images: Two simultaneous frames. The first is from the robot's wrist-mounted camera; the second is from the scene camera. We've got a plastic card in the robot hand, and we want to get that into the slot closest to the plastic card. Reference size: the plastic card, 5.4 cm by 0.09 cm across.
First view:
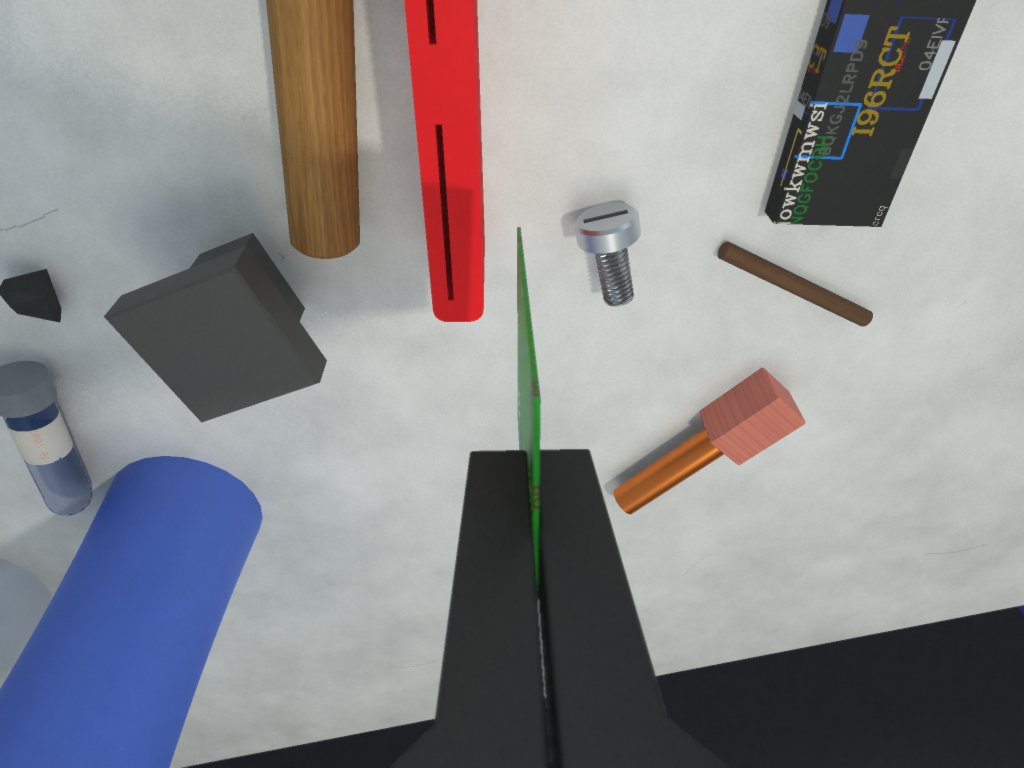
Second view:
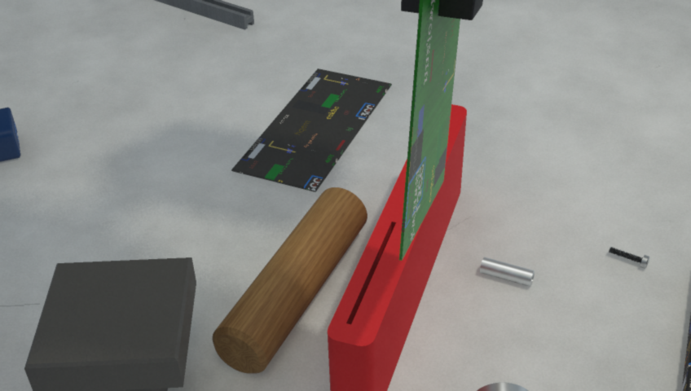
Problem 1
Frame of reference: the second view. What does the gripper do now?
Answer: Swing the plastic card's tail end 3 degrees left and 11 degrees towards the camera, pivoting on its leading end. Move the plastic card 16 mm left and 17 mm away from the camera. Then push it straight in.
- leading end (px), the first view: [519, 330]
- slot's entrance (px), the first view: [445, 220]
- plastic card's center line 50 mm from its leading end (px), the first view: [526, 432]
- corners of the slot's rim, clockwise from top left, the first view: [435, 126], [442, 126], [453, 299], [448, 299]
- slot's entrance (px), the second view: [372, 269]
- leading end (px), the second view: [423, 217]
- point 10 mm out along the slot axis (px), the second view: [372, 249]
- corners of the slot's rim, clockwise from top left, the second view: [391, 222], [395, 223], [351, 323], [346, 322]
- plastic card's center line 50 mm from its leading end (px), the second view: [437, 66]
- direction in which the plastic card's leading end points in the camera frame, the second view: [-0.04, 0.88, 0.47]
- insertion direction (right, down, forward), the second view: [0.02, 0.77, 0.63]
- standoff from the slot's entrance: 40 mm
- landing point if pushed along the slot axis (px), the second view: [419, 305]
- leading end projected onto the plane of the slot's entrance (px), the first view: [515, 256]
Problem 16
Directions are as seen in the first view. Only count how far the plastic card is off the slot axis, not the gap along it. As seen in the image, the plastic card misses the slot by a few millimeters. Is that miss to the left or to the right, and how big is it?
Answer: To the right, 21 mm
